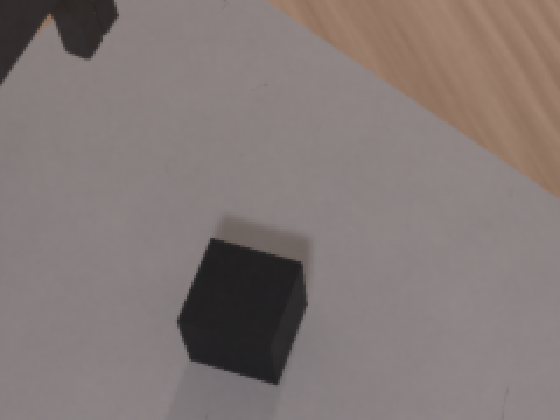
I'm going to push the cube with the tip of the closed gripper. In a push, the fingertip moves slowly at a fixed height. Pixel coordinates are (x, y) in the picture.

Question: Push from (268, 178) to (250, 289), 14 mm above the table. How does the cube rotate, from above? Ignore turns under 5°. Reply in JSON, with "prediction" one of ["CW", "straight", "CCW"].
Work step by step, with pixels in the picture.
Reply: In the picture, it goes mostly down.
The center of mass is at (244, 312). Projected to the push's height, it's at (245, 317).
The push's line passes through the center of mass.
Pushing down, through the center of mass, slides it with almost no turn.
Answer: {"prediction": "straight"}
